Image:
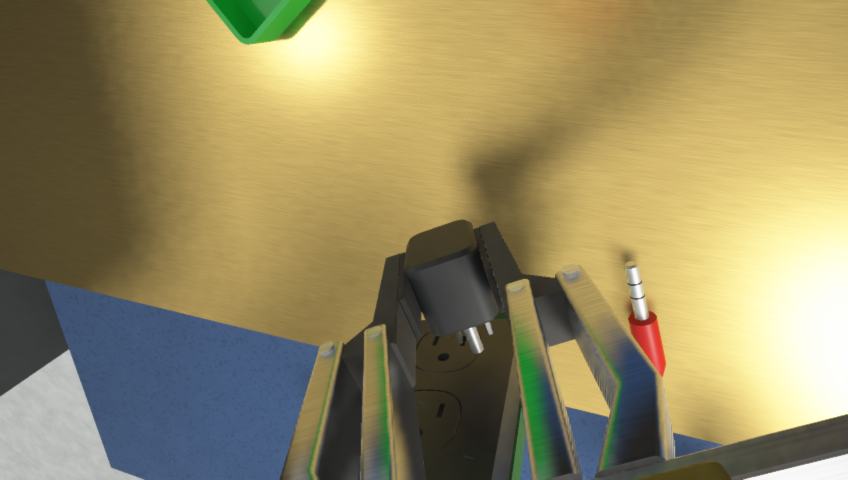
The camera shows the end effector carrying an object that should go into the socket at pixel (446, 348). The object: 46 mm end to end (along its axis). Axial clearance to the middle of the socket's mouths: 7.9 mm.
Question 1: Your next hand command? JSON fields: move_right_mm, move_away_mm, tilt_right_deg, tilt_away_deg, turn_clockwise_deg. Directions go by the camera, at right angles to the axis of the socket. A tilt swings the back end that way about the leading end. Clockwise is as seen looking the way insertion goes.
{"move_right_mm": -12.7, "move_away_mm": 11.0, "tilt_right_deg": 8, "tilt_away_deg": -3, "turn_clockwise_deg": 16}

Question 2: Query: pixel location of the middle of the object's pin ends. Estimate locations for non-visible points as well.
(476, 342)

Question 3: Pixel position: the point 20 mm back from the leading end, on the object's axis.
(460, 300)

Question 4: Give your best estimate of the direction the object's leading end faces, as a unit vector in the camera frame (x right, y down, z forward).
[0.35, 0.88, 0.33]

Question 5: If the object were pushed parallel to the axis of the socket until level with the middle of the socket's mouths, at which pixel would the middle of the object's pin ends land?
(479, 358)

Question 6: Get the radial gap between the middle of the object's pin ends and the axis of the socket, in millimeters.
17
